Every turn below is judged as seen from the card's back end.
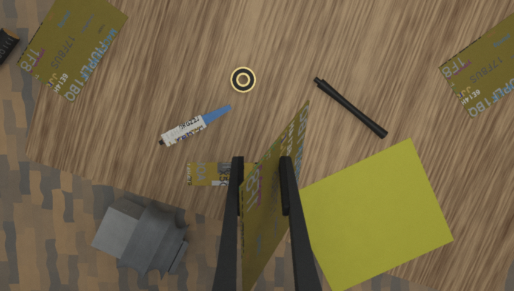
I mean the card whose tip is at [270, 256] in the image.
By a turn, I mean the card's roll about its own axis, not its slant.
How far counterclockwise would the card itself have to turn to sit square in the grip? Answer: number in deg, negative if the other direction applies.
31
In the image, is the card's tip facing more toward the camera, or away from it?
away
